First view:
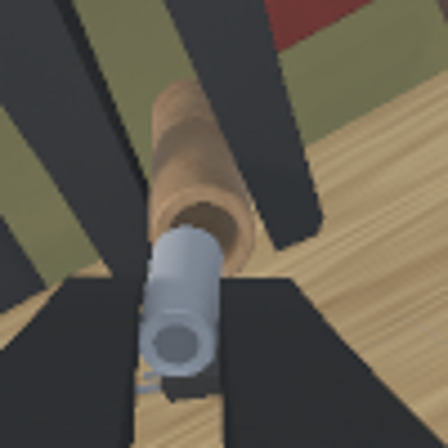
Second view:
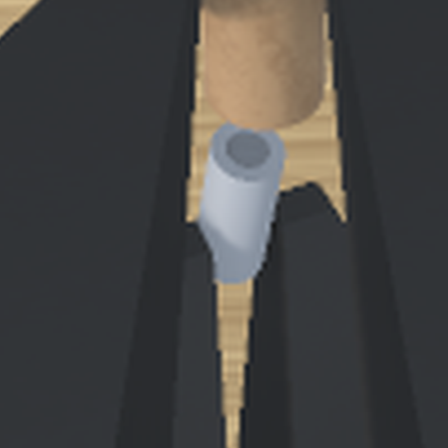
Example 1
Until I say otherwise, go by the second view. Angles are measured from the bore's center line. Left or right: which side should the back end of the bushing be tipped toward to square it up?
Right
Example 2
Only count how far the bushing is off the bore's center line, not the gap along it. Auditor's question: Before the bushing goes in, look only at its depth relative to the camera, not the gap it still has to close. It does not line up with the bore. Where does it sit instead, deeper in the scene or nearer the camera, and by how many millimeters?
Nearer the camera, 0.8 mm
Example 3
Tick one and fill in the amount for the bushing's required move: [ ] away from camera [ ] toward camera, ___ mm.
Away from camera, 0.8 mm
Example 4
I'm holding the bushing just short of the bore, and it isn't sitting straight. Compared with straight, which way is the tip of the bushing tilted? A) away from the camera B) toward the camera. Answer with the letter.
B
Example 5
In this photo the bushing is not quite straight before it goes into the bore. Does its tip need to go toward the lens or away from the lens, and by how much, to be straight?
Away from the lens, 6°
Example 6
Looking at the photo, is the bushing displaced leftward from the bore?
Yes
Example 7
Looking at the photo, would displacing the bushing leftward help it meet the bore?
No
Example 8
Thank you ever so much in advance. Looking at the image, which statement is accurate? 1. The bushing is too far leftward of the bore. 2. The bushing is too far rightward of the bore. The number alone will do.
1
